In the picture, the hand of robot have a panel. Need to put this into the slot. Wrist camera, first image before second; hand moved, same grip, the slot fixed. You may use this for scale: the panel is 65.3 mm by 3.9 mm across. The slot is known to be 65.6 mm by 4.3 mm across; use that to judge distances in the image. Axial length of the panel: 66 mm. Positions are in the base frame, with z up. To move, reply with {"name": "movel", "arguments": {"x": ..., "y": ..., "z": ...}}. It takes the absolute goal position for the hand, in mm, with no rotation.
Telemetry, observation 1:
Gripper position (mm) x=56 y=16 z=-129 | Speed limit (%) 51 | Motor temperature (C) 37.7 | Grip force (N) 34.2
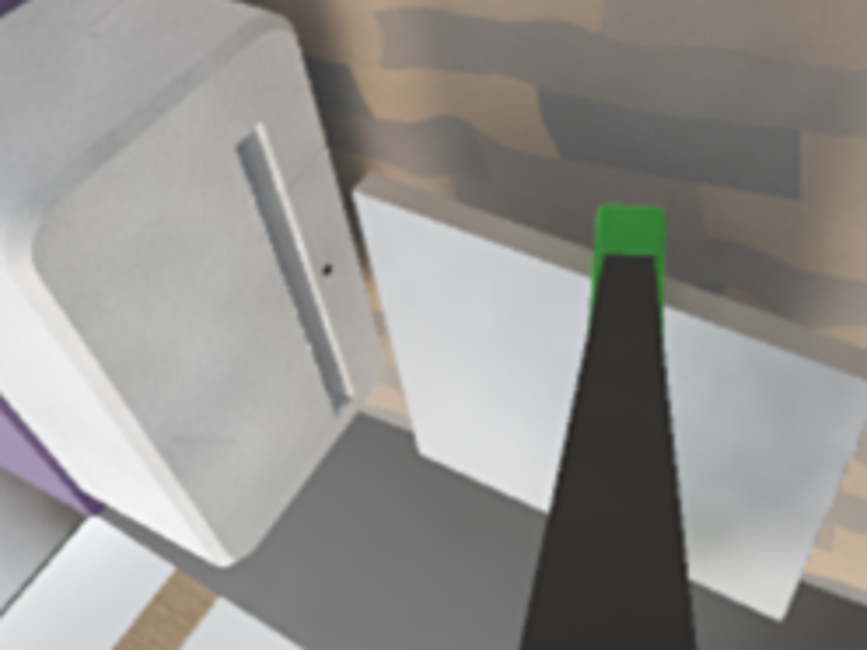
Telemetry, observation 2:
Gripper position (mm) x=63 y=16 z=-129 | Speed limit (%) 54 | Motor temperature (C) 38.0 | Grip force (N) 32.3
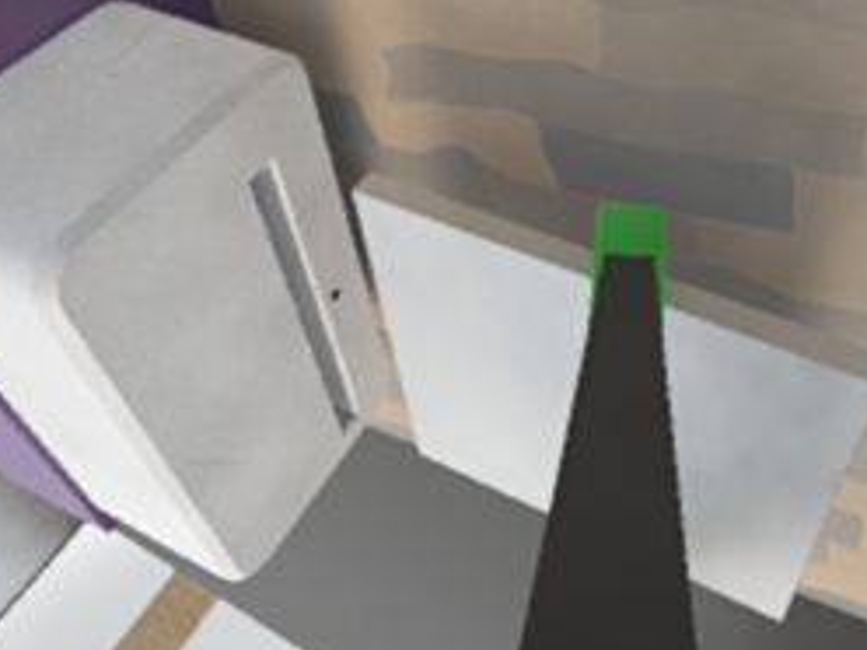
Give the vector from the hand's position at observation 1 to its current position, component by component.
x=7 y=0 z=0

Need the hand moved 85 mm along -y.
{"name": "movel", "arguments": {"x": 63, "y": -69, "z": -129}}
